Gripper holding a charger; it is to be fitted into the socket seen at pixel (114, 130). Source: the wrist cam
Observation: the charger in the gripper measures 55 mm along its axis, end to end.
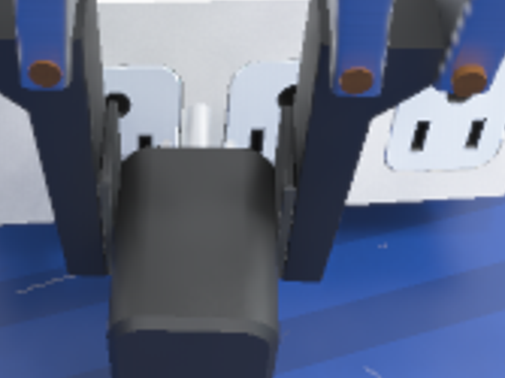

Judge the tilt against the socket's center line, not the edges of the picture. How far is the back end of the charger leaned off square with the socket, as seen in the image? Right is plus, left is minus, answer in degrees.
-13°

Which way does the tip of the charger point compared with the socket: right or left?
Right

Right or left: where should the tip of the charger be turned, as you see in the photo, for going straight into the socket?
left

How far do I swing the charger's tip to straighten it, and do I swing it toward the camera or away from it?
11°, away from the camera

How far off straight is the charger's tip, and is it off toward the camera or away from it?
11°, toward the camera

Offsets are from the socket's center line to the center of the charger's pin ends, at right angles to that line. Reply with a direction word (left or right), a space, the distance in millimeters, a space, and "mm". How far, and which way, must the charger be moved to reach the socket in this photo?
left 16.3 mm

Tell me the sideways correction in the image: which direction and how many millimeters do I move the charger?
Left, 16.3 mm
